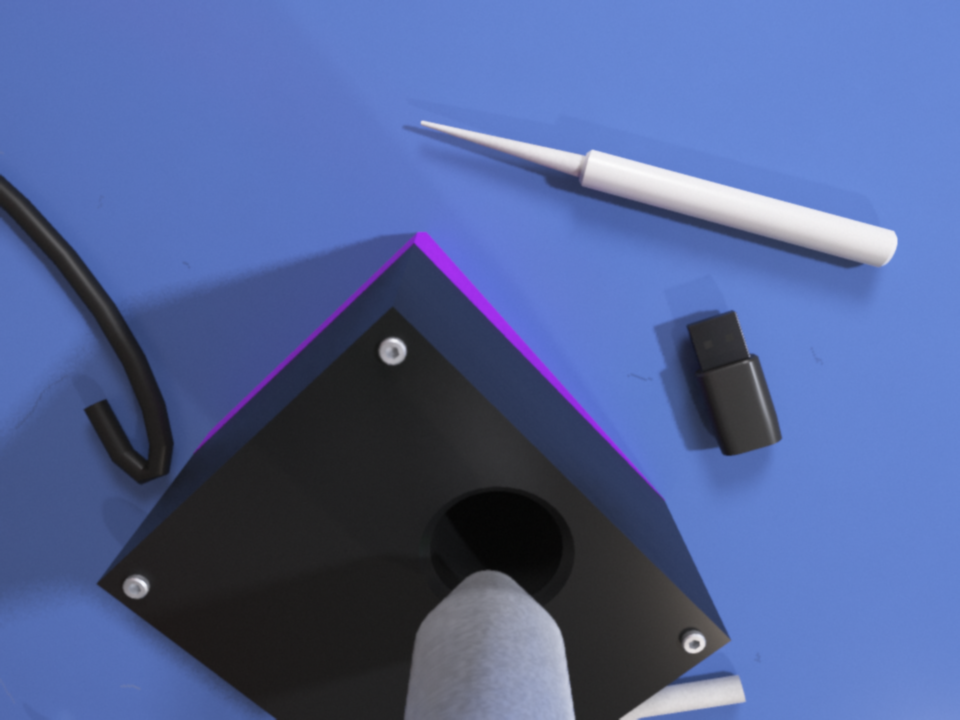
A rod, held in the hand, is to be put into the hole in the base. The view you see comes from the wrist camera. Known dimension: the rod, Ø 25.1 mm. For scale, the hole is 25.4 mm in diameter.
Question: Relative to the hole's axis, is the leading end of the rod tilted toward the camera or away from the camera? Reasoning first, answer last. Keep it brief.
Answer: If it were straight, the rod would be seen about 37° from end-on
It's seen about 36° from end-on
Its tail end leans 37 - 36 = 1° toward the camera, so its leading end points away from the camera
Answer: away

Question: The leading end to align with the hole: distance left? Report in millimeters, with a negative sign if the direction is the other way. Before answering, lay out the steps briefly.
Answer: Leading end at (488, 598), hole at (496, 555)
Gap along the axis ≈ 5.0 mm
Pushed straight in, it lands at (487, 582)
Its miss has a component of 10.3 px left
Scale that way ≈ 5.27 px/mm
Offset = 10.3 / 5.27 = 2.0 mm
Answer: -2.0

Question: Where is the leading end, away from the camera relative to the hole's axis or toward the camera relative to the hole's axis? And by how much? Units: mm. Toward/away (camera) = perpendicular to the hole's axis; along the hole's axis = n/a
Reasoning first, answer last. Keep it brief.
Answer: Leading end at (488, 598), hole at (496, 555)
Gap along the axis ≈ 5.0 mm
Pushed straight in, it lands at (487, 582)
Its miss has a component of 26.1 px away from the camera
Scale that way ≈ 4.47 px/mm
Offset = 26.1 / 4.47 = 5.8 mm
Answer: away, 5.8 mm
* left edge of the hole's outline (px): (429, 558)
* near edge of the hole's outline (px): (494, 496)
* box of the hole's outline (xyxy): [430, 496, 564, 611]
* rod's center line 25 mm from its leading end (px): (489, 697)
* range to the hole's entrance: 14.8 cm
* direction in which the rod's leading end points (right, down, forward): [0.01, -0.31, 0.95]
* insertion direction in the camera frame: [-0.01, -0.34, 0.94]
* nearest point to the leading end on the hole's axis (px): (497, 571)
